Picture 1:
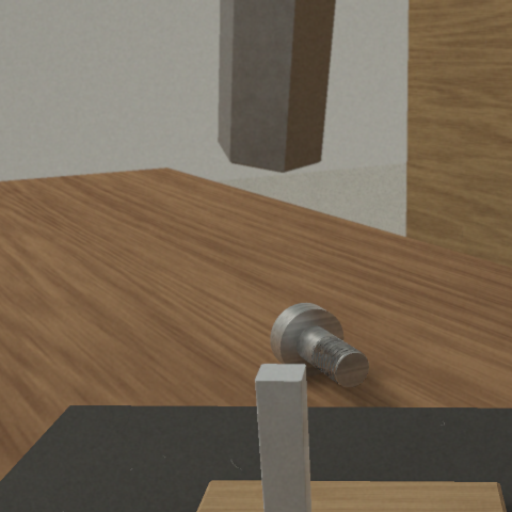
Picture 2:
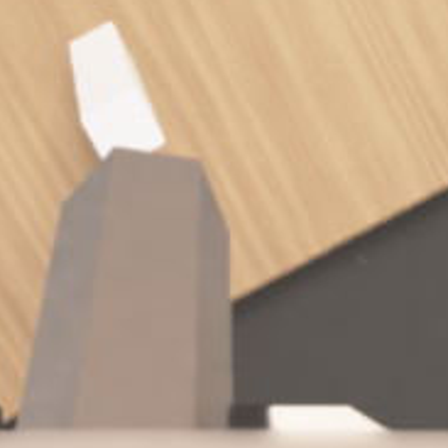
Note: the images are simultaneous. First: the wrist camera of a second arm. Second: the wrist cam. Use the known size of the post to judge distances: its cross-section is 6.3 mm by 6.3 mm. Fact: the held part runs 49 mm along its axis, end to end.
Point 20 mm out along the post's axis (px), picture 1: [273, 229]
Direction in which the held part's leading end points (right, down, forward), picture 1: [-0.14, 0.81, 0.57]
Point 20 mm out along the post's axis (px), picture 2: [138, 182]
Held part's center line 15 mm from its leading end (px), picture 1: [276, 26]

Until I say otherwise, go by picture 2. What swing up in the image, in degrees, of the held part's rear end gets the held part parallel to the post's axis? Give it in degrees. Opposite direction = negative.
13

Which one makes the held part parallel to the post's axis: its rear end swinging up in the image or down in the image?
Up
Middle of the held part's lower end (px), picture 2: [145, 215]

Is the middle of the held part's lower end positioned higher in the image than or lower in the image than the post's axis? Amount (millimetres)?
Lower, 0.1 mm
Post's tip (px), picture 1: [280, 372]

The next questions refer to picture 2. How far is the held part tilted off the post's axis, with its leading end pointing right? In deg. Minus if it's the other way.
7

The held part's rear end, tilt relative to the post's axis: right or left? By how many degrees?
Left, 7 degrees
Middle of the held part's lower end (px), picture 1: [269, 153]
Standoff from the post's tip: 29.5 mm
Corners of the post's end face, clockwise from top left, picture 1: [261, 363], [306, 364], [301, 381], [254, 380]

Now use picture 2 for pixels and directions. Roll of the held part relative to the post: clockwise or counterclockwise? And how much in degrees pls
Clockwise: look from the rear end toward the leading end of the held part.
Clockwise, 7 degrees
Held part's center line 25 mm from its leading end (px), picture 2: [127, 411]
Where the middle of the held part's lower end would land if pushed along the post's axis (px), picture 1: [281, 372]
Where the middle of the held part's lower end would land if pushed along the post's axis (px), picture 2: [122, 130]
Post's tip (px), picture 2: [123, 129]

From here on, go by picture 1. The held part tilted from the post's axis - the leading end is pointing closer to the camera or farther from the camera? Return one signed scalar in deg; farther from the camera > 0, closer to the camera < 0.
13

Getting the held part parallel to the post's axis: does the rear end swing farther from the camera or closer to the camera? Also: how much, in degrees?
Farther, 13 degrees

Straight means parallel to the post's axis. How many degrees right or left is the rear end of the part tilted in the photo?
6° right.

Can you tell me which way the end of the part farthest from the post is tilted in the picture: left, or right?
Right
